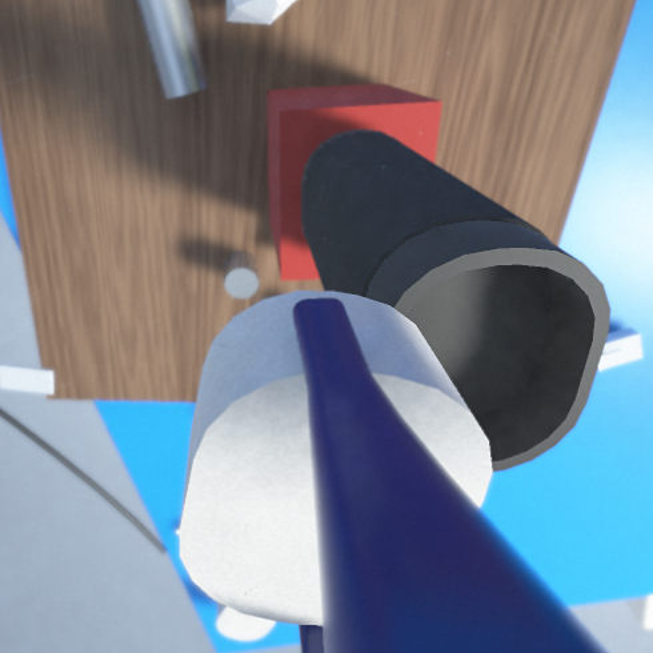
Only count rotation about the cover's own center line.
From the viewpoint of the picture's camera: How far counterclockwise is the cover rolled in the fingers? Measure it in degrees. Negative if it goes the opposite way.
-13
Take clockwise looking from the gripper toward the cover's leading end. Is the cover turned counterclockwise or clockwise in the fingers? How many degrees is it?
clockwise, 13°
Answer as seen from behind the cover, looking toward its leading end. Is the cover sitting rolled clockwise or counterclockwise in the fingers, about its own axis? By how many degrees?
clockwise, 13°
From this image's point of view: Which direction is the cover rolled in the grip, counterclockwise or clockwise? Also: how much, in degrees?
clockwise, 13°
